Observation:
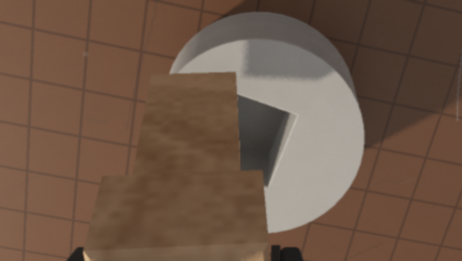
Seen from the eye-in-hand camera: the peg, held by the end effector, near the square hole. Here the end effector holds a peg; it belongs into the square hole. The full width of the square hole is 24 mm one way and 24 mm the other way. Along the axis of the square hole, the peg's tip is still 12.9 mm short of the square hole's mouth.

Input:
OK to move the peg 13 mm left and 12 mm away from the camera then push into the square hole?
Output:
Not yet. That move goes the wrong way. Swing the peg's back end 4° left and 3° towards the camera, pivoting on its tip. Turn it 21° clockwise, as seen from its back end. Move the peg 13 mm right and 12 mm away from the camera. Then push it straight in.
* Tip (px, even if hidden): [197, 109]
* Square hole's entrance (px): [242, 138]
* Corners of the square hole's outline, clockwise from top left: [215, 86], [297, 115], [268, 186], [189, 161]
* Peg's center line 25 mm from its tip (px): [194, 156]
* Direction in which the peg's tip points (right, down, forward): [-0.08, -0.58, 0.81]
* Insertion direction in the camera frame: [-0.03, -0.53, 0.85]
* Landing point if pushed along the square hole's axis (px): [201, 91]
